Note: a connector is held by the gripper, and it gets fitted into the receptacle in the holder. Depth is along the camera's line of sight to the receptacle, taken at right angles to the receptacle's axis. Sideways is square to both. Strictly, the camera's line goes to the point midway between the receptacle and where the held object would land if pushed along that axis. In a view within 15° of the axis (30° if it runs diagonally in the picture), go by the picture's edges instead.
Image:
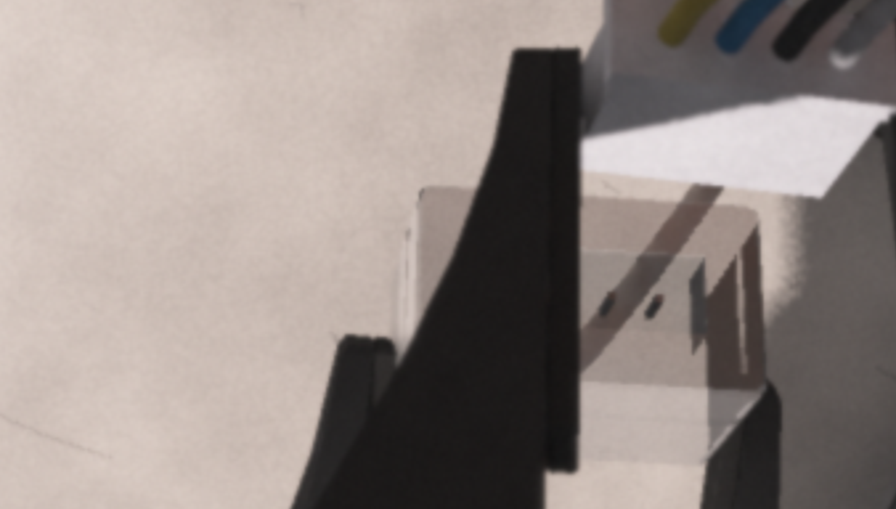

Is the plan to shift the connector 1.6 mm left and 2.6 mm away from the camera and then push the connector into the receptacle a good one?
Not yet. That move goes the wrong way. Tilt the connector's back end 5 degrees toward the camera, pivoting on its leading end. Move the connector 1.6 mm left and 2.6 mm toward the camera. Then push it straight in.
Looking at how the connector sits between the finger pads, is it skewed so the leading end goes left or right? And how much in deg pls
Left, 14 degrees
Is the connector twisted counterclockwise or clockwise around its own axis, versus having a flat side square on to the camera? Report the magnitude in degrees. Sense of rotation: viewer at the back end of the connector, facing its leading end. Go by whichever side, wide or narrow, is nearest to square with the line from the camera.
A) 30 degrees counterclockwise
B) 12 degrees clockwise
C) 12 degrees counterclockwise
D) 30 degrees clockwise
A
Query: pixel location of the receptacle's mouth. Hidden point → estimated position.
(592, 287)
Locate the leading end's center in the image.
(693, 145)
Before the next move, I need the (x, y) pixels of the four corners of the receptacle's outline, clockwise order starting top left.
(476, 241), (705, 256), (707, 334), (475, 320)
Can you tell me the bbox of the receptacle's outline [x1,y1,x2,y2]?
[475, 241, 707, 334]
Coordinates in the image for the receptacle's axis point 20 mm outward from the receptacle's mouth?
(638, 202)
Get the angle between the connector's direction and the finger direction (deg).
74 degrees
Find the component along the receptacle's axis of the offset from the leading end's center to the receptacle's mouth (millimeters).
28.3 mm
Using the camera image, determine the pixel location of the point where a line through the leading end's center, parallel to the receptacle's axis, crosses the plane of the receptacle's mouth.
(621, 273)
